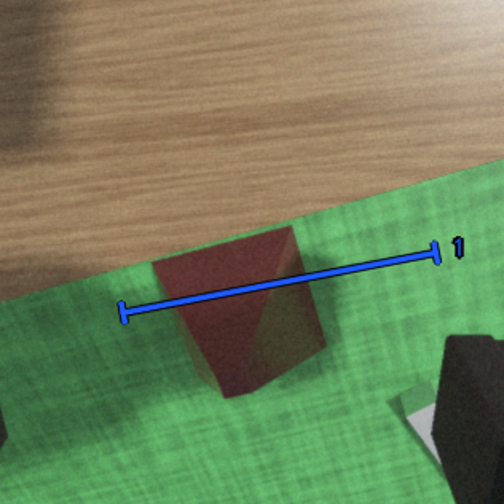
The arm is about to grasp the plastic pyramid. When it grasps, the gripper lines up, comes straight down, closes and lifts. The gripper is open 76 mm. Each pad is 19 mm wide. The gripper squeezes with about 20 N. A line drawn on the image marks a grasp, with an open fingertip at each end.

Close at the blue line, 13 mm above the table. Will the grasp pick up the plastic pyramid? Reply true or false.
true
